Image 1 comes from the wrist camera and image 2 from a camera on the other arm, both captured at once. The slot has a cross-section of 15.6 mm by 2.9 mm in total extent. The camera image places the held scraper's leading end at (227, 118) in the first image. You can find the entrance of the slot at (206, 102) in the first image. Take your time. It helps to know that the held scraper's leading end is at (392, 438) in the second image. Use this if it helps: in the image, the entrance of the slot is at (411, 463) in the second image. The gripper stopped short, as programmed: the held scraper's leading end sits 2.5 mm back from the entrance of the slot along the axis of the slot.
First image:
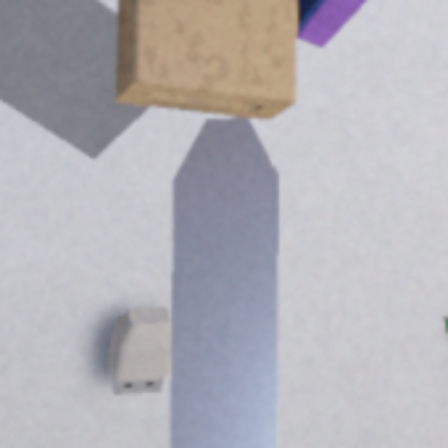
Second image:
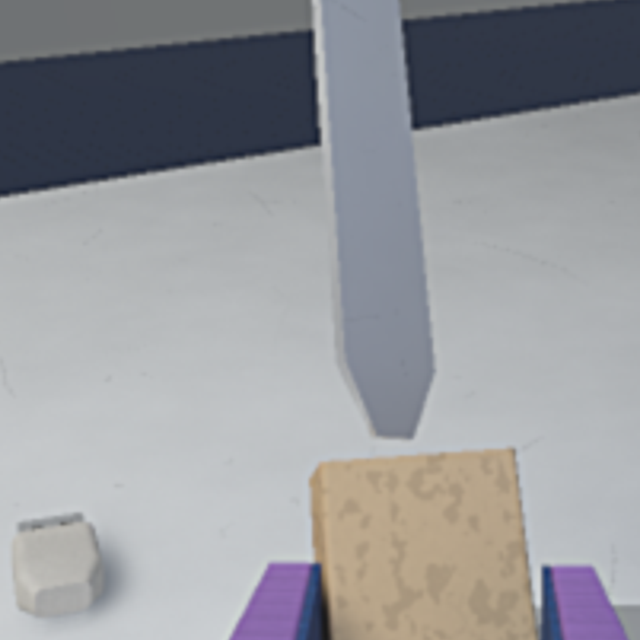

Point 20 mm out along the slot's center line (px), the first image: (204, 250)
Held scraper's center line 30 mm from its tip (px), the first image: (225, 343)
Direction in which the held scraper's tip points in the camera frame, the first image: [0.01, -1.00, 0.04]
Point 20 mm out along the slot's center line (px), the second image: (396, 293)
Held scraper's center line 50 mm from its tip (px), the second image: (360, 47)
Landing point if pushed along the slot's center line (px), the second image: (394, 461)
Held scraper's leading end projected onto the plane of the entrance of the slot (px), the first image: (227, 100)

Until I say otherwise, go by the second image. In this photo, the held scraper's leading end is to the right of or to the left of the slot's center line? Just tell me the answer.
Left

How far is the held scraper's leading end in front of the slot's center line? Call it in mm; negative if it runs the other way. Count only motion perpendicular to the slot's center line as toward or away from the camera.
+2.4

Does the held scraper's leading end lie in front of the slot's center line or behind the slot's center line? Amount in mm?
In front, 2.4 mm

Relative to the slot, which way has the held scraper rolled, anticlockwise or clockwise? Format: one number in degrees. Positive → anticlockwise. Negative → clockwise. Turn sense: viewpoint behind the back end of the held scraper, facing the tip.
+32

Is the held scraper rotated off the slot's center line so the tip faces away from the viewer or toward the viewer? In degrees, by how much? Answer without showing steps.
0 deg

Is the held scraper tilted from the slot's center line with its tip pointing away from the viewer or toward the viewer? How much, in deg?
0 deg

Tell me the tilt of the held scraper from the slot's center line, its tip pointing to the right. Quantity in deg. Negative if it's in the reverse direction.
0

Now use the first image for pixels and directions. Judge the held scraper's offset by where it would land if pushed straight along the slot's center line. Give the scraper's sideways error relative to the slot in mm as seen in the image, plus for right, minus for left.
+2.9 mm

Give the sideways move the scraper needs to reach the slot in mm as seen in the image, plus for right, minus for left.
-2.9 mm
